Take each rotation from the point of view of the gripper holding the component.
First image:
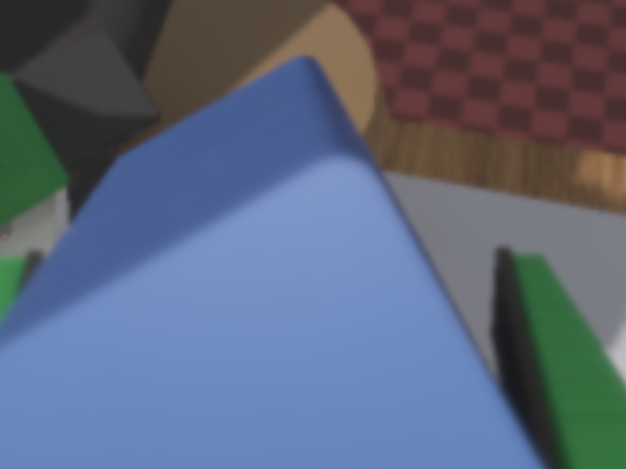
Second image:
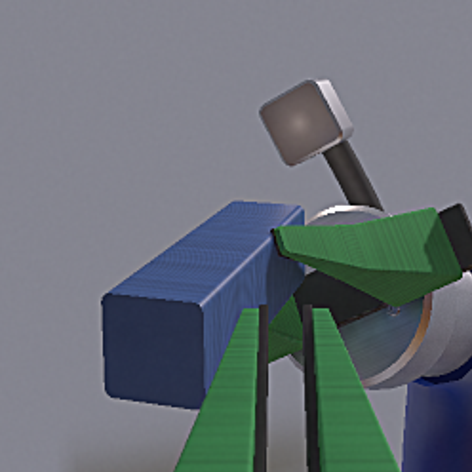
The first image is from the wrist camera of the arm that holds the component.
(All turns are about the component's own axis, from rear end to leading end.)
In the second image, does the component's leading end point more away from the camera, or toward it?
toward
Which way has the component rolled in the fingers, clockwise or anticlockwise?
anticlockwise
